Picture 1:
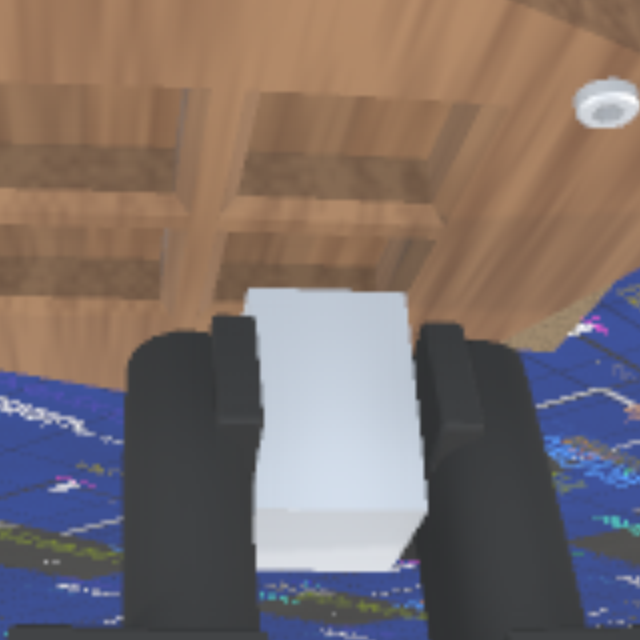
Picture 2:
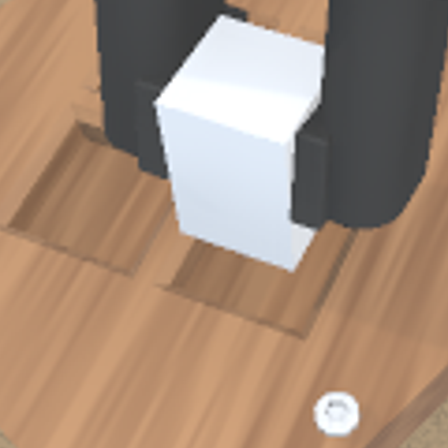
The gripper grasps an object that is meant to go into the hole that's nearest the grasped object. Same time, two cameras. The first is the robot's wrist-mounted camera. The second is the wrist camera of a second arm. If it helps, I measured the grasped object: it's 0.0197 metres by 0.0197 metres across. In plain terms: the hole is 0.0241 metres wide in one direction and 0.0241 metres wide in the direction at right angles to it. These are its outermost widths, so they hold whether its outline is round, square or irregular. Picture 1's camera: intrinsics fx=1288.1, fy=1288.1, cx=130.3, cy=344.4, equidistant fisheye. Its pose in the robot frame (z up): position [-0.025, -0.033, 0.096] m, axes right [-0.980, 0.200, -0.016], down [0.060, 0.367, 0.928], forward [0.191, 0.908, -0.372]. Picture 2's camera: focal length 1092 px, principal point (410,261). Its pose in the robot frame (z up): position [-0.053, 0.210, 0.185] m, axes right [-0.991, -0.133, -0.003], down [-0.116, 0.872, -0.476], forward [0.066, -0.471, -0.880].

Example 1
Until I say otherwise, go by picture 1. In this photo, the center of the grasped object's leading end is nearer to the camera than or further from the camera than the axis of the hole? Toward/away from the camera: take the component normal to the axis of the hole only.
nearer
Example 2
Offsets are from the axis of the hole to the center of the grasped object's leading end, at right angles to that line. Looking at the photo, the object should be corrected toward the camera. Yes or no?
No
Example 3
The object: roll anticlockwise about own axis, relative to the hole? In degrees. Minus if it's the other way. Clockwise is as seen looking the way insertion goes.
0
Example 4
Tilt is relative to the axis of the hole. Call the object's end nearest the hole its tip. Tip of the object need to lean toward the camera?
Yes
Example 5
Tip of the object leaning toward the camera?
No
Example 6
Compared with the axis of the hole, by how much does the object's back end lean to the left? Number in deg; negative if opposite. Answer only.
-1
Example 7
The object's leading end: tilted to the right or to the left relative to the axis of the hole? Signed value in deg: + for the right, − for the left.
-1
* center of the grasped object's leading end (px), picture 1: (314,331)
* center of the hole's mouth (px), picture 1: (310,281)
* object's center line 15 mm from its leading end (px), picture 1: (321,435)
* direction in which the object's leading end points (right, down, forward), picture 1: [0.01, -0.86, 0.51]
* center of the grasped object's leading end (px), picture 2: (263,207)
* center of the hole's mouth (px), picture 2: (264,243)
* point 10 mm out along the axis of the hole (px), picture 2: (256,212)
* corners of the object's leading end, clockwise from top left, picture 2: (236,148), (343,183), (293,271), (180,232)
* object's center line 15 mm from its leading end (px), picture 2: (257,144)
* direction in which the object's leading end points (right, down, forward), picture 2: [-0.05, 0.59, 0.80]
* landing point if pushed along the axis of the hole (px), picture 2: (269,232)
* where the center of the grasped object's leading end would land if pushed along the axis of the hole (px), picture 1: (312,274)
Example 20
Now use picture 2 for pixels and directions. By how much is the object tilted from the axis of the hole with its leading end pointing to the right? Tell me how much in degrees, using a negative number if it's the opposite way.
-5
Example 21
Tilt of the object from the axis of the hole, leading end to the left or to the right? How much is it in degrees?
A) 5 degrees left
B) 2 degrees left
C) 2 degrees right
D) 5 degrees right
A
